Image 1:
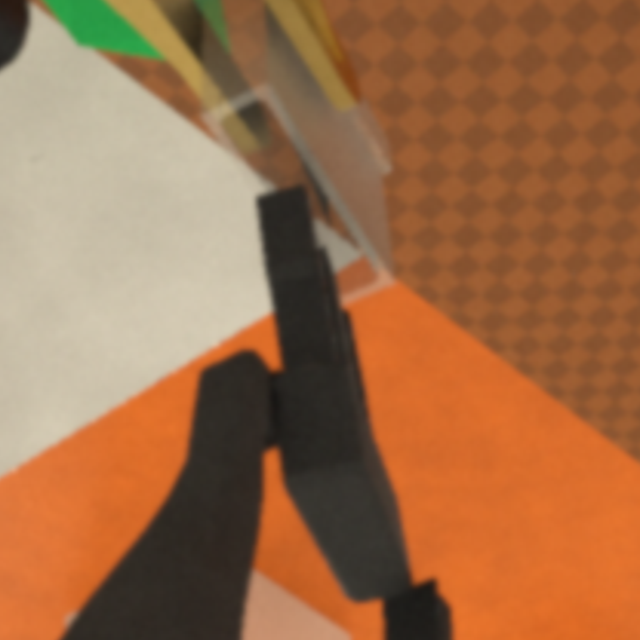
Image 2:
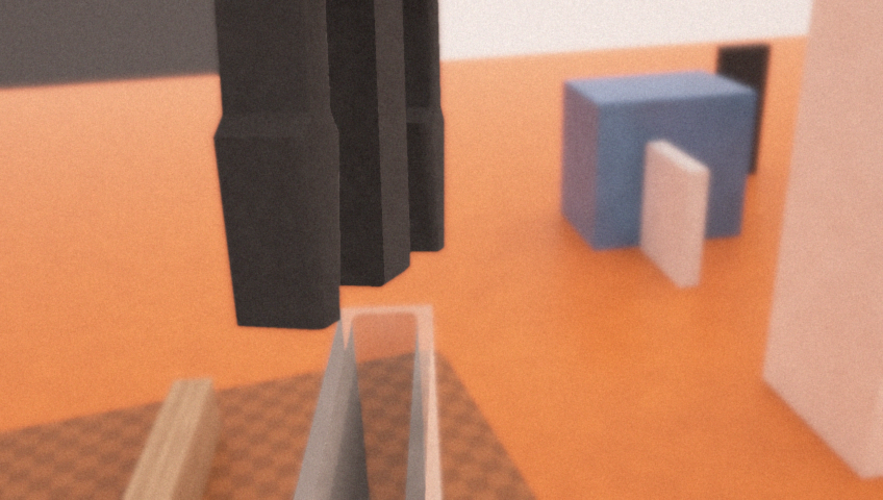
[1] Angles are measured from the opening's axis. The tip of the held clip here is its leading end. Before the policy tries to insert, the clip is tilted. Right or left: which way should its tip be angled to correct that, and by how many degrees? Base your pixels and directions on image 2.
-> Right, 2 degrees

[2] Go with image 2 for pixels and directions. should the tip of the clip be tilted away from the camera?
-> yes

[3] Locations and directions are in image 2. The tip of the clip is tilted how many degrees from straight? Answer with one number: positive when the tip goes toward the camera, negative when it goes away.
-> +13°
